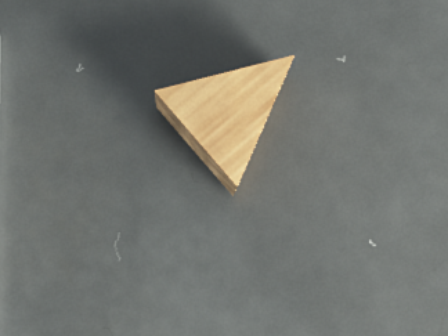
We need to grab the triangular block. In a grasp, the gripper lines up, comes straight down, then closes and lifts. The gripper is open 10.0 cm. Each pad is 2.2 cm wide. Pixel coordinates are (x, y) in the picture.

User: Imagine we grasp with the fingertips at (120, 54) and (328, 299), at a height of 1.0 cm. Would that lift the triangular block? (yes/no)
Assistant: yes
